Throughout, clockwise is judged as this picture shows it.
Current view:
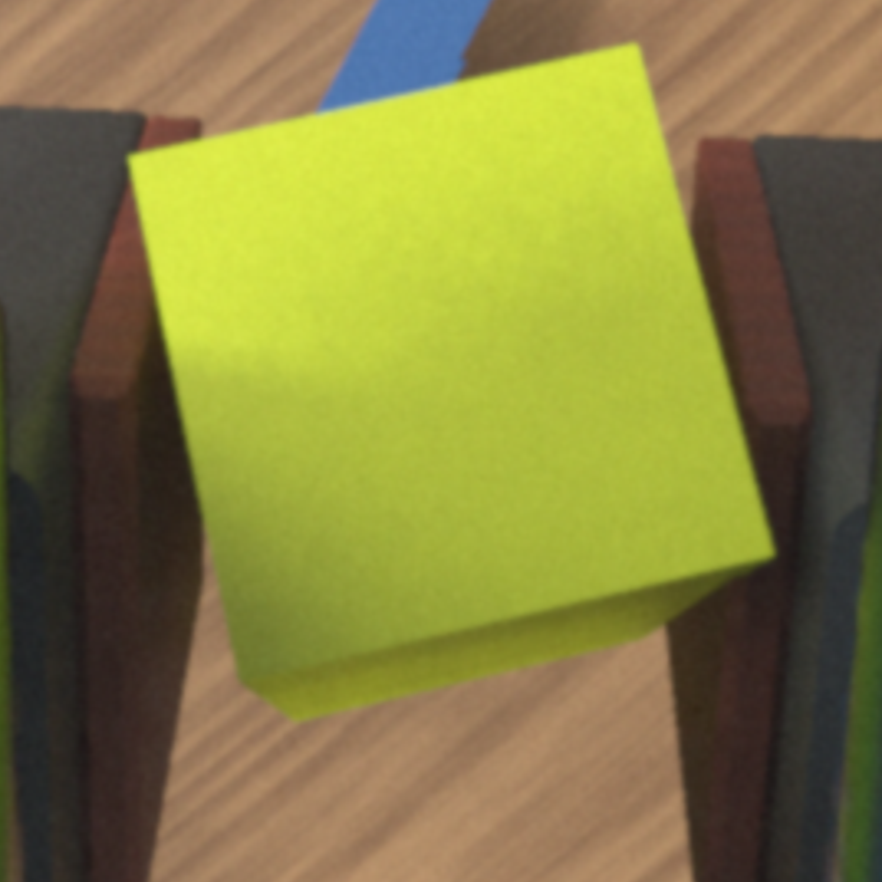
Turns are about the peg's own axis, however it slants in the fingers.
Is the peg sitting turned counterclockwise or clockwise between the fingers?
counterclockwise

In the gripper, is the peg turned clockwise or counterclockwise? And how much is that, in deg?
counterclockwise, 15.4 deg
